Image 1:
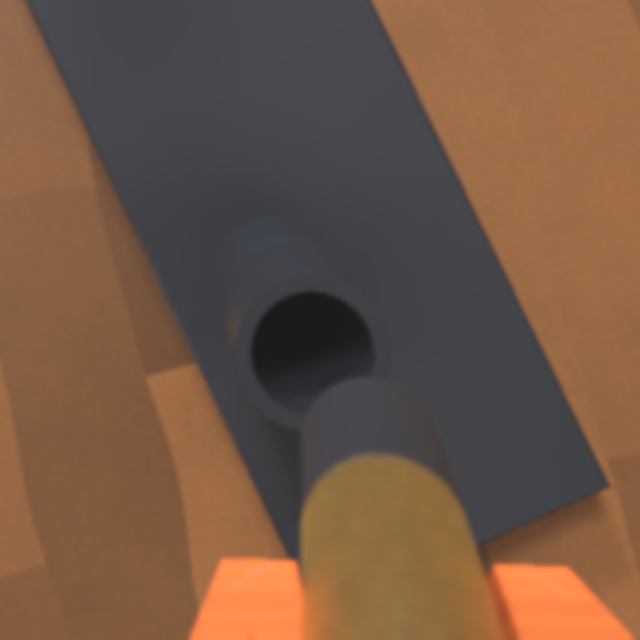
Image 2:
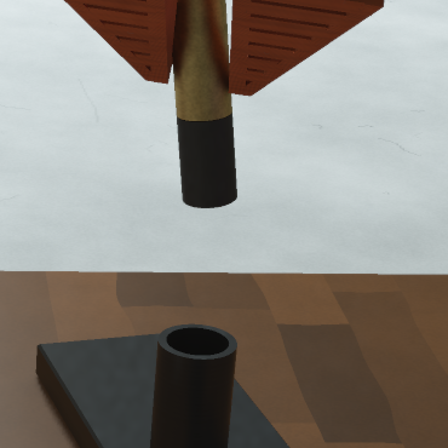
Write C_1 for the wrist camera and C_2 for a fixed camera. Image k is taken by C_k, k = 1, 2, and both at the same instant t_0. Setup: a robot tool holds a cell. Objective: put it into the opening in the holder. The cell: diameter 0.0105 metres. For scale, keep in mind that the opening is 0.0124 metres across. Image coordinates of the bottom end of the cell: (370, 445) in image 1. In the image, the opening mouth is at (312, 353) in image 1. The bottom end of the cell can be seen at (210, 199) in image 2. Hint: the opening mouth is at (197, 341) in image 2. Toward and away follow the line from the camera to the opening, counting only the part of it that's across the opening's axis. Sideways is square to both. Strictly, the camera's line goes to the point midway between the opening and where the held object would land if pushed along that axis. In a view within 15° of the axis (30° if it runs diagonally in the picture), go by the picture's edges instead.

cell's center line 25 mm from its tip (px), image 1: (393, 596)
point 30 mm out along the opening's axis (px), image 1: (372, 471)
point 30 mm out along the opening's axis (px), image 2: (209, 199)
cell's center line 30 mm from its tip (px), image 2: (200, 46)
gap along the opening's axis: 29.3 mm
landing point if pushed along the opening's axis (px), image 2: (198, 337)
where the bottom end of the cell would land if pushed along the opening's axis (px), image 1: (312, 336)
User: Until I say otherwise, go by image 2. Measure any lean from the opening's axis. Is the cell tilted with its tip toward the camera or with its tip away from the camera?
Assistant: It's tilted 2° with its tip toward the camera.
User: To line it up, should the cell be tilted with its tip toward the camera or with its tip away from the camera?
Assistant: Tilt it 2° with its tip away from the camera.
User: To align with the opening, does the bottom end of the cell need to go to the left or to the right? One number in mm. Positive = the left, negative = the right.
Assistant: 0.1
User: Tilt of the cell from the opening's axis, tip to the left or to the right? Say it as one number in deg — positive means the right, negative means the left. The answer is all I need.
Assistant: 8
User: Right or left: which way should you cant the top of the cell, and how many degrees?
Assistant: Right, 8 degrees
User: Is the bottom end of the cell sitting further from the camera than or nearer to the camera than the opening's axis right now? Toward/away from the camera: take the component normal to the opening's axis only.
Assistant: further
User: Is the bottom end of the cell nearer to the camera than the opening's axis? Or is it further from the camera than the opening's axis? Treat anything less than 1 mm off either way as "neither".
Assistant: further
